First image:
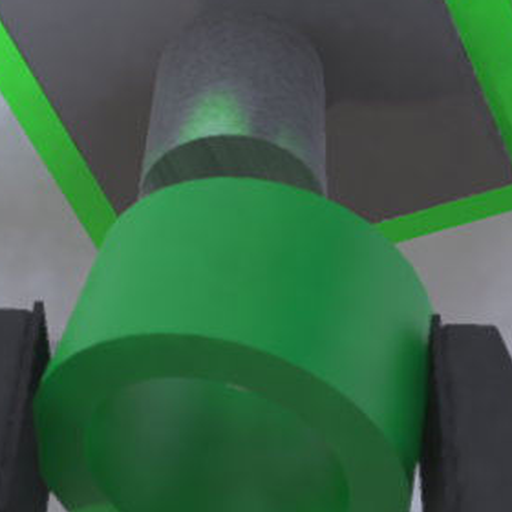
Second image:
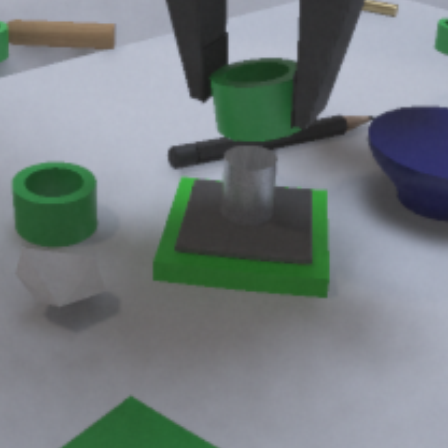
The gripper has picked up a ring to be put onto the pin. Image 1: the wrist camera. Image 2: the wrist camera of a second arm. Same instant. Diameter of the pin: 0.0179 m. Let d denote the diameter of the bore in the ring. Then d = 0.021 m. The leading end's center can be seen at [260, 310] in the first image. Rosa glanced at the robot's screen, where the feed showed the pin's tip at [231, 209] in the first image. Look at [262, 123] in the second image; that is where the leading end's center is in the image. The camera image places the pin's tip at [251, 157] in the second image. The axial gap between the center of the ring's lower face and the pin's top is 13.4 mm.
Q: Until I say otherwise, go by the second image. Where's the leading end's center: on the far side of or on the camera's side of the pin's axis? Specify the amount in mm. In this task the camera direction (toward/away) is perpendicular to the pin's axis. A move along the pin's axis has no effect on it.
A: 1.3 mm to the camera's side
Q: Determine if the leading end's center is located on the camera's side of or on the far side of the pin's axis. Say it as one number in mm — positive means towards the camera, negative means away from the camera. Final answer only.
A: 1.3
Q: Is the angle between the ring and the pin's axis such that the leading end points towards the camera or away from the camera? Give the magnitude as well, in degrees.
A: 3° towards
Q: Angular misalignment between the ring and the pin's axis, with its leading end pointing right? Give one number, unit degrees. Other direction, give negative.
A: 10
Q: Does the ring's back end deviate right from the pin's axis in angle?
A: no
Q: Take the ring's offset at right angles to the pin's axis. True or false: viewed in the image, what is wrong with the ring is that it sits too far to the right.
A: True
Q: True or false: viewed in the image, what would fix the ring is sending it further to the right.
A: False
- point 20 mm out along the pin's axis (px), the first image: [221, 365]
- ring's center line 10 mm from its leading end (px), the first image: [235, 397]
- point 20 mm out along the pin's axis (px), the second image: [255, 103]
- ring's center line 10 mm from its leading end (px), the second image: [259, 95]
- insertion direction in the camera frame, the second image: [-0.05, 0.95, 0.32]
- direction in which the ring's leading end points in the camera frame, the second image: [0.11, 0.96, 0.26]
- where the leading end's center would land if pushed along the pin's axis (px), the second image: [259, 159]
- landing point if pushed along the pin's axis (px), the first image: [264, 210]
